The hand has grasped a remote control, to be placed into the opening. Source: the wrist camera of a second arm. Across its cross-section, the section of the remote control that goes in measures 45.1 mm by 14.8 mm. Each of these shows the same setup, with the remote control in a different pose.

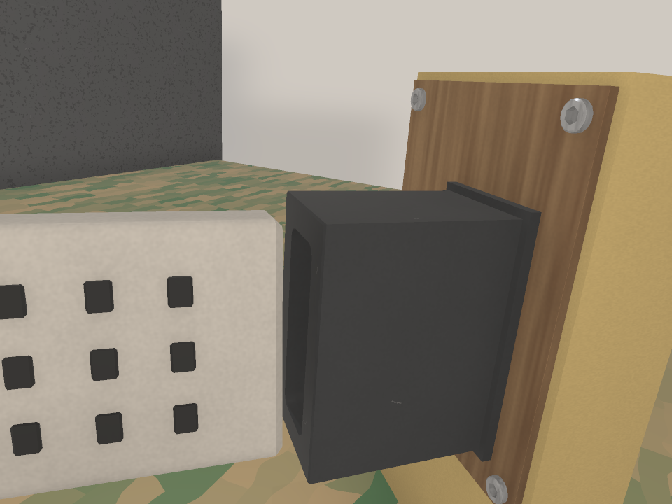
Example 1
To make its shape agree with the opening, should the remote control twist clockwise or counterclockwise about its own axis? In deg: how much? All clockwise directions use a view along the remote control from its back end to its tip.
Clockwise, 6°

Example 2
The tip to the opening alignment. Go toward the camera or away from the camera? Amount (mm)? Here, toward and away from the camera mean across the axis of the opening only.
Away, 16.2 mm
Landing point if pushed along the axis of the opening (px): (317, 327)
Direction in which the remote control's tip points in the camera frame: [0.96, -0.04, 0.29]

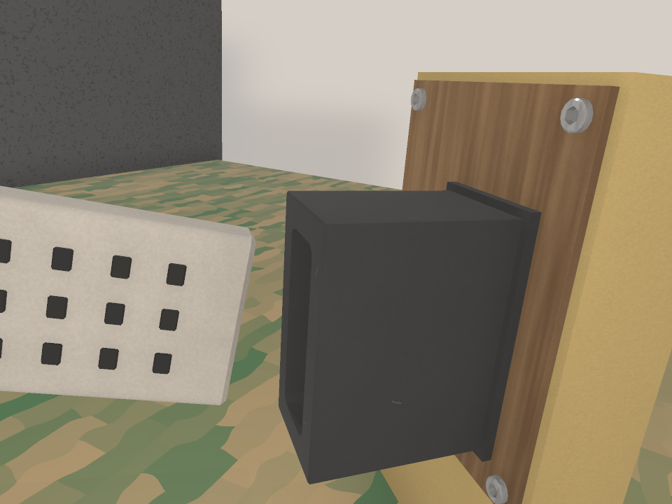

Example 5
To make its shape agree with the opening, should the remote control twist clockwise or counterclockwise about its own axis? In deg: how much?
Clockwise, 4°

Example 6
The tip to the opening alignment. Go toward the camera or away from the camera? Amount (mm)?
Toward, 21.5 mm
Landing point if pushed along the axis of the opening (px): (274, 313)
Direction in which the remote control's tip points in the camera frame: [0.95, 0.15, 0.29]

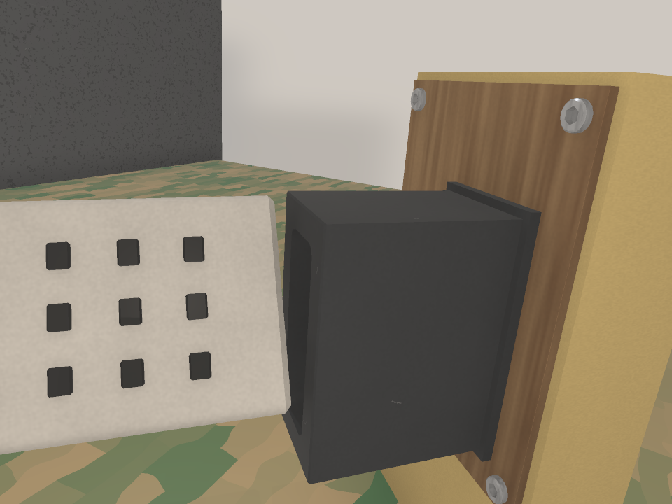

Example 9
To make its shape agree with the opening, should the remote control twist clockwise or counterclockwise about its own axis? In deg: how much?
Clockwise, 29°

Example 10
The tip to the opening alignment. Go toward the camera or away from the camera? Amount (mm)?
Away, 3.6 mm
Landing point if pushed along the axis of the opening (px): (298, 301)
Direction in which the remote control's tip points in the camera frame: [0.96, -0.05, 0.27]

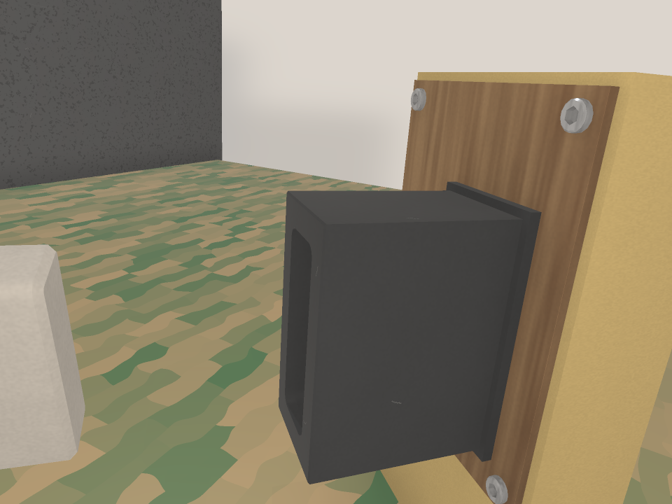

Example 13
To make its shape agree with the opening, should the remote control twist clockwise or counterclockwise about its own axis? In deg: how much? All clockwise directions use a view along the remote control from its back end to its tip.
Counterclockwise, 14°

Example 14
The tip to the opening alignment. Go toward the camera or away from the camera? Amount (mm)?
Toward, 0.3 mm
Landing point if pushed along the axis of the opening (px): (296, 335)
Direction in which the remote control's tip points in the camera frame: [0.95, -0.03, 0.30]

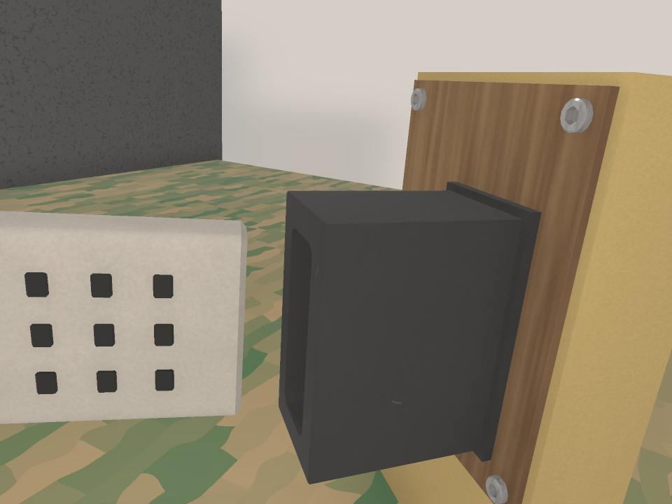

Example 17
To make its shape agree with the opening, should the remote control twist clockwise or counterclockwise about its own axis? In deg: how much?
0°

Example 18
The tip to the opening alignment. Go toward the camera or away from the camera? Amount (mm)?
Toward, 9.3 mm
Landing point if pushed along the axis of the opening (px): (285, 315)
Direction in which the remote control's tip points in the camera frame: [0.98, 0.03, 0.20]
